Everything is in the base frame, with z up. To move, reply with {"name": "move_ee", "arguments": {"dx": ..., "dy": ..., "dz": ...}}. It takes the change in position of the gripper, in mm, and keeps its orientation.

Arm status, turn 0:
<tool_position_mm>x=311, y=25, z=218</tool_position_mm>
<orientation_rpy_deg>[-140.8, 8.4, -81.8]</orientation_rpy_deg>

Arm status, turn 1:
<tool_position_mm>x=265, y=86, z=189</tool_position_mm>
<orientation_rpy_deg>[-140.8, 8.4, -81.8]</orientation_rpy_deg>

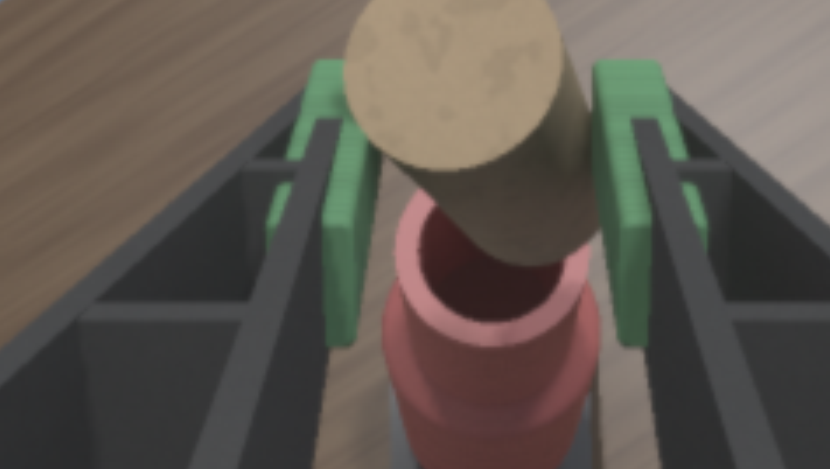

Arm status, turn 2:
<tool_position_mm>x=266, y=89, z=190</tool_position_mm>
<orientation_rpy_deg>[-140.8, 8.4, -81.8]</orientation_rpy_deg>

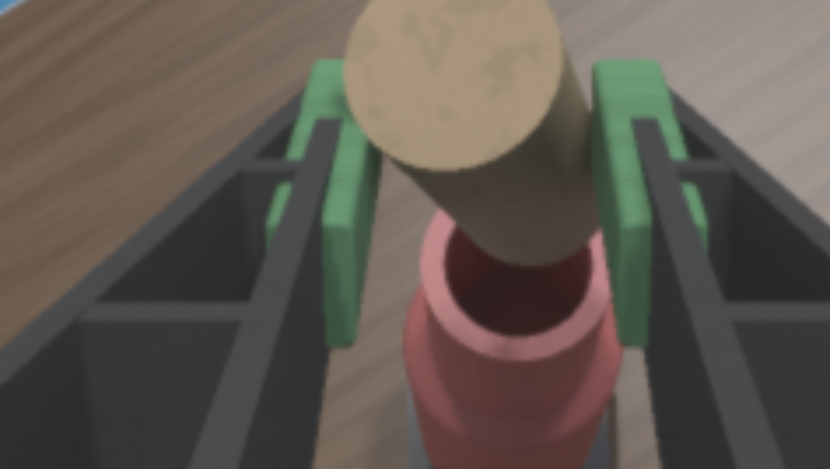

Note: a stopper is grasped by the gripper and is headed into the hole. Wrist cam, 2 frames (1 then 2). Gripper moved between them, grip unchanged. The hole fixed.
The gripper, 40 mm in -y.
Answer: {"name": "move_ee", "arguments": {"dx": 0, "dy": -40, "dz": 0}}
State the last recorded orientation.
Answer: [-140.8, 8.4, -81.8]
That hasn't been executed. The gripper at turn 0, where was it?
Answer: x=311, y=25, z=218
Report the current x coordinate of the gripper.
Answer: 266 mm
